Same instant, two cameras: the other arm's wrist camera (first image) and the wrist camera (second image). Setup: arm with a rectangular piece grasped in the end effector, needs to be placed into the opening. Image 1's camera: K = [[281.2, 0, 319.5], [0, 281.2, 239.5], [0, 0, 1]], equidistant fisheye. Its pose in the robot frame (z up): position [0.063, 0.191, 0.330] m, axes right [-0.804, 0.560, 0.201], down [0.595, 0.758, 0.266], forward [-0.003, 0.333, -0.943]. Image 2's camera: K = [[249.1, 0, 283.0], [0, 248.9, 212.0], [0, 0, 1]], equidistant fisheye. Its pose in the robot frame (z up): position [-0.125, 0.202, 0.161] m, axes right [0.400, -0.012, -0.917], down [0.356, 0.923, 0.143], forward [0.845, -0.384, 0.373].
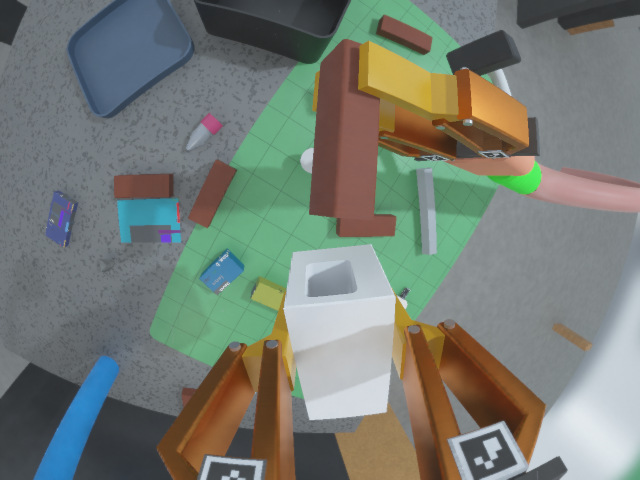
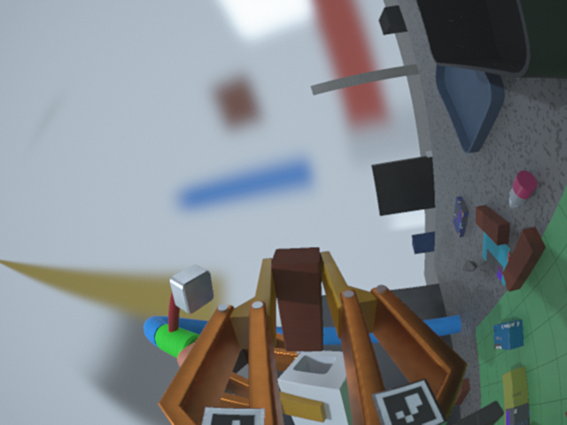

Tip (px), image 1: [339, 217]
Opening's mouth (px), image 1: [329, 276]
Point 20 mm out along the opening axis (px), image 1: [325, 234]
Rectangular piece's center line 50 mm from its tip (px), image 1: [346, 102]
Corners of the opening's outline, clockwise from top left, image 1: [306, 263], [350, 259], [358, 292], [304, 297]
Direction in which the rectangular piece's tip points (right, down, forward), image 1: [-0.07, 0.99, 0.11]
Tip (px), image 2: [305, 342]
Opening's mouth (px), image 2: [314, 364]
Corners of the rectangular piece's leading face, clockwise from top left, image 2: [288, 333], [323, 333], [323, 351], [285, 351]
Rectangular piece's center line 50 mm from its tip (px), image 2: [299, 288]
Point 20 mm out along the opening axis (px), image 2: [308, 344]
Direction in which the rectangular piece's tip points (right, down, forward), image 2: [0.11, 0.94, 0.31]
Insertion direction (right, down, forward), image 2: [0.26, 0.97, 0.02]
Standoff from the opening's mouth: 26.5 mm
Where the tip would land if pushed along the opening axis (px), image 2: [312, 369]
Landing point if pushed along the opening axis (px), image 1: [343, 273]
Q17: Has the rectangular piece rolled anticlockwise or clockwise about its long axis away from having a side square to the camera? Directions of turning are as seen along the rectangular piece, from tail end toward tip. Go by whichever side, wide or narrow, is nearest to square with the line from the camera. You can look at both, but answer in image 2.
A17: Clockwise
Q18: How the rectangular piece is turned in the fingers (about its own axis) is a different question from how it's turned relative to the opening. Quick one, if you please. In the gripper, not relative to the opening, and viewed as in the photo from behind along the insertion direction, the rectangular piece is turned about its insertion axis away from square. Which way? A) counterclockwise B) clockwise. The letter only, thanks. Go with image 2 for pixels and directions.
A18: B
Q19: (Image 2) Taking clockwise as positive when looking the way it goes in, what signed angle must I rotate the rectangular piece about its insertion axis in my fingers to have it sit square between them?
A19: -10°
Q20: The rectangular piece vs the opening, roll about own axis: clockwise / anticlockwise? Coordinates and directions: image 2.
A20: Anticlockwise
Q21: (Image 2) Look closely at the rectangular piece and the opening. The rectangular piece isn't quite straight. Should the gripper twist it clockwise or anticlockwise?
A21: clockwise
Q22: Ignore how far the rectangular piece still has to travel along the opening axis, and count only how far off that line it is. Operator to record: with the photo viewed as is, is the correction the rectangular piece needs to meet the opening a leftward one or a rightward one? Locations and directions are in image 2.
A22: Rightward
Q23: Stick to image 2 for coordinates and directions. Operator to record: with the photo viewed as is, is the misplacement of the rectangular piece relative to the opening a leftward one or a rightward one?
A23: Leftward
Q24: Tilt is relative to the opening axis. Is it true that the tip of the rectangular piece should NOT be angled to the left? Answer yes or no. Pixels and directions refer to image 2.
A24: yes
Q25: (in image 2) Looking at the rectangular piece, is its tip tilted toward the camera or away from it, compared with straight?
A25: away
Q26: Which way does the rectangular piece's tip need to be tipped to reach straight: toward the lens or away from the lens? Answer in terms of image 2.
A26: Toward the lens, by 18°.
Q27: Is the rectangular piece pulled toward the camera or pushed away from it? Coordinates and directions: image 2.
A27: pulled
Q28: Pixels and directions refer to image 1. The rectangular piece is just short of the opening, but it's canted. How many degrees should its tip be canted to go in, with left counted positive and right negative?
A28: -9°
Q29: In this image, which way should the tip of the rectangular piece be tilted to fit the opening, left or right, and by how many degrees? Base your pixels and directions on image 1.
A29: Right, 9 degrees
